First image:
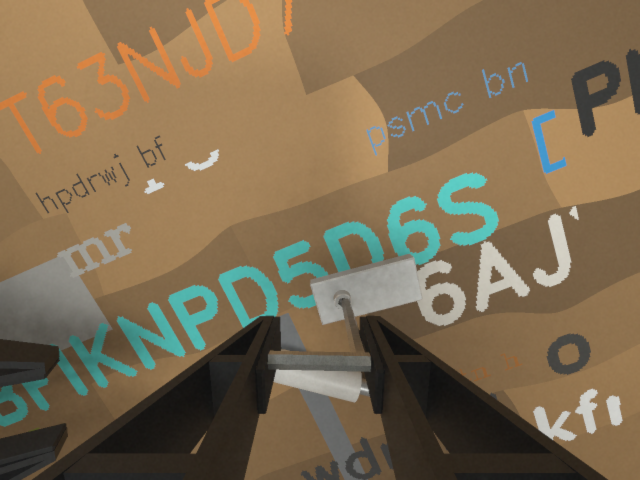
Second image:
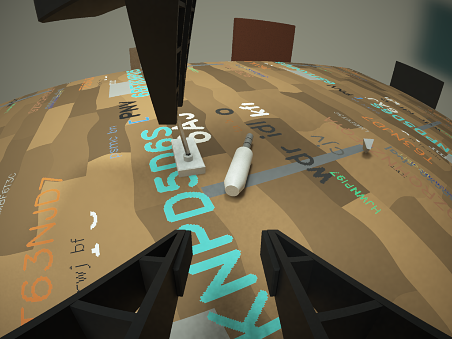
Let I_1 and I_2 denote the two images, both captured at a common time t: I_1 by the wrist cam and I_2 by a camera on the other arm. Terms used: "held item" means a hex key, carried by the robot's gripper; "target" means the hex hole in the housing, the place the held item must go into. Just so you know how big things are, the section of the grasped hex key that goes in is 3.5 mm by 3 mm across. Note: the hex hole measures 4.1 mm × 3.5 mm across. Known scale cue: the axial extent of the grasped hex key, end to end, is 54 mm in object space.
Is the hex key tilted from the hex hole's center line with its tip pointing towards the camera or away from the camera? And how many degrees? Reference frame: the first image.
Away, 12°
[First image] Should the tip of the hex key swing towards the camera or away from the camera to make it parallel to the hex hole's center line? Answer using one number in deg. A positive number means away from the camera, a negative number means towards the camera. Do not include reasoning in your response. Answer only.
-12
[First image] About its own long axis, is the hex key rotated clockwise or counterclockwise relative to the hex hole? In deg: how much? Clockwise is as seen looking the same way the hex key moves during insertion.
Hard to tell from this view: probably between 22° clockwise and 7° counterclockwise. A closer look or another angle would help.
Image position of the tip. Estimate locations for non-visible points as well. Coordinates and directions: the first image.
[345, 302]
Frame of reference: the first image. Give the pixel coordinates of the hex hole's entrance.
[343, 302]
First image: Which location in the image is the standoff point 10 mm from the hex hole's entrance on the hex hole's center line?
[345, 314]
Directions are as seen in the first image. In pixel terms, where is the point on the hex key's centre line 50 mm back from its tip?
[359, 356]
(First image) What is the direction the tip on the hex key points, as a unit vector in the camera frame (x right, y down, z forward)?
[0.04, 0.00, 1.00]
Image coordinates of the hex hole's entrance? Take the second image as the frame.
[188, 154]
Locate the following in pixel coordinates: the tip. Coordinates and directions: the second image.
[187, 152]
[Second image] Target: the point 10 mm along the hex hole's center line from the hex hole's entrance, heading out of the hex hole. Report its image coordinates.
[187, 141]
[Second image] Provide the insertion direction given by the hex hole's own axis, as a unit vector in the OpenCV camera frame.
[-0.05, 0.80, 0.60]
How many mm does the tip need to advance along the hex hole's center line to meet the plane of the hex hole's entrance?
0 mm
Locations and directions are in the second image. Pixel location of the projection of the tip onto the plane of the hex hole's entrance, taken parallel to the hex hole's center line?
[187, 153]
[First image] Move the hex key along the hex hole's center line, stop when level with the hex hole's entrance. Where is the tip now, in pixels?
[345, 301]
